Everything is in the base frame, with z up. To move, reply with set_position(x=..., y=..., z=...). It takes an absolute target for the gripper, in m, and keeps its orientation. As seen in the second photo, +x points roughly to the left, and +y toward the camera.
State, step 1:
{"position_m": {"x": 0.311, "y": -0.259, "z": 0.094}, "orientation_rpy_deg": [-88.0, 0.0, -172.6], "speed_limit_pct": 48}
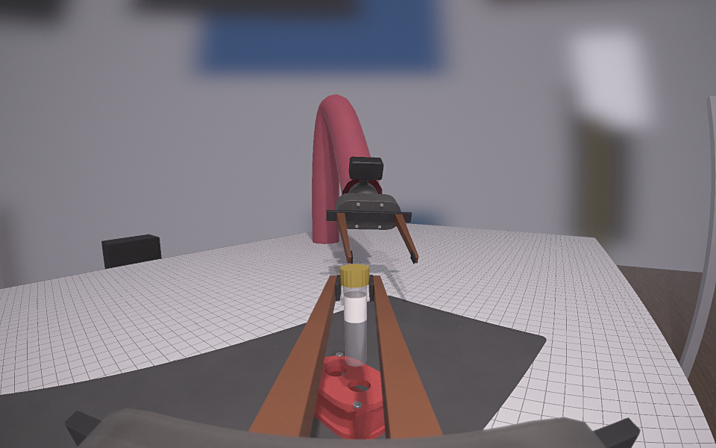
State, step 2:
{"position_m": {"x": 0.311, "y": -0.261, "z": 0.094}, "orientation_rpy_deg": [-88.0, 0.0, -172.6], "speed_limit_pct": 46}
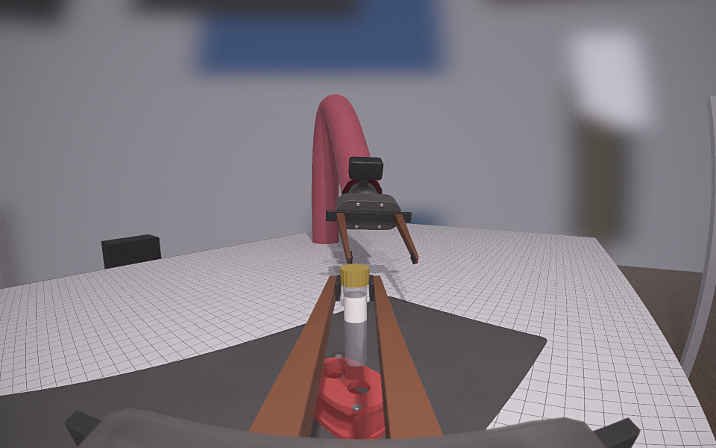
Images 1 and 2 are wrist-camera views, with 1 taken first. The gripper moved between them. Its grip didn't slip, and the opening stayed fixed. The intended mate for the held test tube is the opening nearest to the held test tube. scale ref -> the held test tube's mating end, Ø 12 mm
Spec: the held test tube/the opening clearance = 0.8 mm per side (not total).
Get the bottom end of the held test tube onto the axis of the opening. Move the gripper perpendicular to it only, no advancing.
set_position(x=0.310, y=-0.263, z=0.094)
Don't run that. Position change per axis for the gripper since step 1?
{"x": 0.000, "y": -0.002, "z": 0.000}
